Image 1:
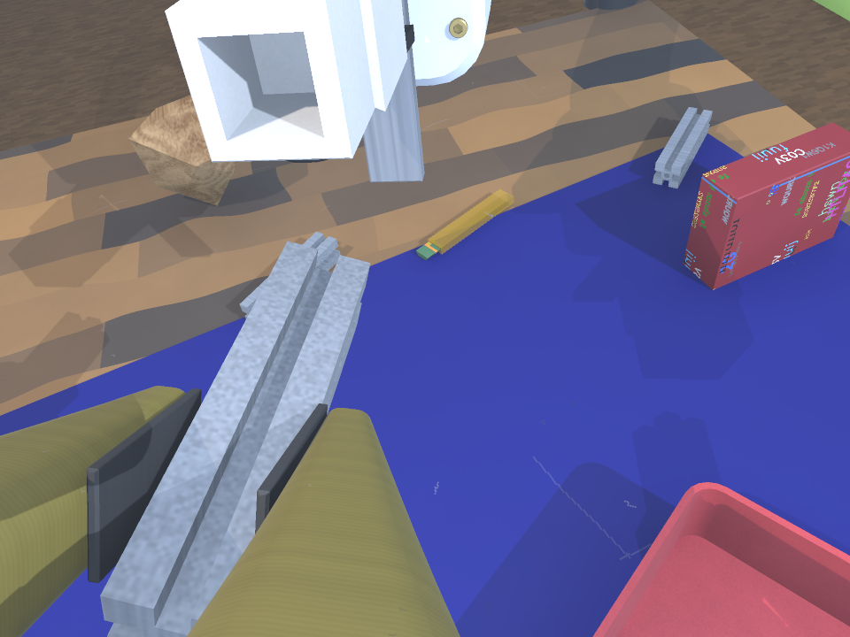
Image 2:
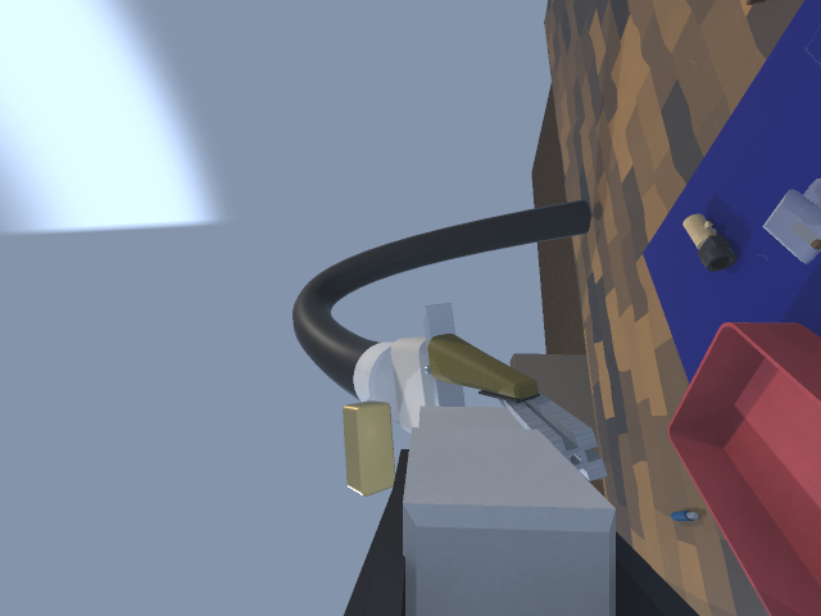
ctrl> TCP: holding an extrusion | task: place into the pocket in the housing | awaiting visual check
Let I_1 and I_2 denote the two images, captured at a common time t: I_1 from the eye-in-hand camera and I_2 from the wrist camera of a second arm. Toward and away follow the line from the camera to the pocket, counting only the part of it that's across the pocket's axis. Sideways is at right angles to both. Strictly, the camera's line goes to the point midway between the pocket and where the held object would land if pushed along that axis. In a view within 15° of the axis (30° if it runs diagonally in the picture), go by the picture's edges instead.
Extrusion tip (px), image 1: (323, 284)
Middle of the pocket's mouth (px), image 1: (262, 89)
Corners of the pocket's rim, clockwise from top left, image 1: (196, 37), (303, 31), (324, 138), (226, 141)
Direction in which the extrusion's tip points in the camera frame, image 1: [0.14, -0.62, 0.77]
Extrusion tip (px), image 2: (575, 459)
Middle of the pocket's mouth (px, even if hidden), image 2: (462, 448)
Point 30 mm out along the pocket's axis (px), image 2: (453, 416)
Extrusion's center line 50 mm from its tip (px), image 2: (524, 409)
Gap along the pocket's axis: 0.5 cm
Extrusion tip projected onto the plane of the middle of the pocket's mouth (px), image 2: (583, 467)
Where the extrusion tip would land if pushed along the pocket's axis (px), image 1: (330, 268)
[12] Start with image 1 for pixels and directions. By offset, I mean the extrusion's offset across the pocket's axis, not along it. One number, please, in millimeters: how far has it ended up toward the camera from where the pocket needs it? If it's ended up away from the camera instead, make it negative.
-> -25 mm
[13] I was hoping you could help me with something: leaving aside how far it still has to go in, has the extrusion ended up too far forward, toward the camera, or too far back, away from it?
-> back
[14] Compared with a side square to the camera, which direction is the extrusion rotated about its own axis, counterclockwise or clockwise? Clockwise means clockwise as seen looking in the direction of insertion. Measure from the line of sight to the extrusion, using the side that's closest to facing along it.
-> Counterclockwise
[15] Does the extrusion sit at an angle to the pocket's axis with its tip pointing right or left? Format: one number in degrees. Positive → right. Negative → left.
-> +1
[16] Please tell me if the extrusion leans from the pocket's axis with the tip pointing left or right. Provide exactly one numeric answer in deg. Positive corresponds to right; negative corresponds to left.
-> +1
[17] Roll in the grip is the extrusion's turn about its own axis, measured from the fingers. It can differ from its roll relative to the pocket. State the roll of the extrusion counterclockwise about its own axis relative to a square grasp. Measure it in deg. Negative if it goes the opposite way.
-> -10
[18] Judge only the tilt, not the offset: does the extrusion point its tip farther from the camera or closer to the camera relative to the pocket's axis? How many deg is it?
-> 0°
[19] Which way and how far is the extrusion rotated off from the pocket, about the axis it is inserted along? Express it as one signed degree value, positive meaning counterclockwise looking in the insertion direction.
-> -18°
